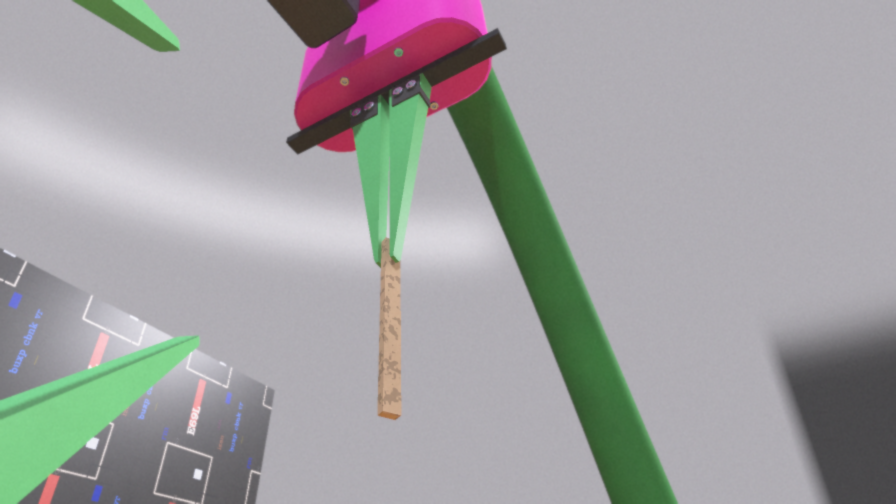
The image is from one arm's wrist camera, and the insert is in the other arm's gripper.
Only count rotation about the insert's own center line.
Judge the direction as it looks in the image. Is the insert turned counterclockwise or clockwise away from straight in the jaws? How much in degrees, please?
Counterclockwise, 27°
